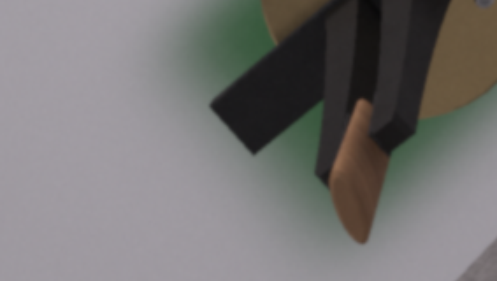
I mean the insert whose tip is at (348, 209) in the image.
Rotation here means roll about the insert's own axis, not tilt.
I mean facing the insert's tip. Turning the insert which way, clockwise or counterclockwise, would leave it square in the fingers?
Counterclockwise
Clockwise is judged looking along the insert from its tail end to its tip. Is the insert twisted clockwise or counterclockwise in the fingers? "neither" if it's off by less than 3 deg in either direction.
Counterclockwise
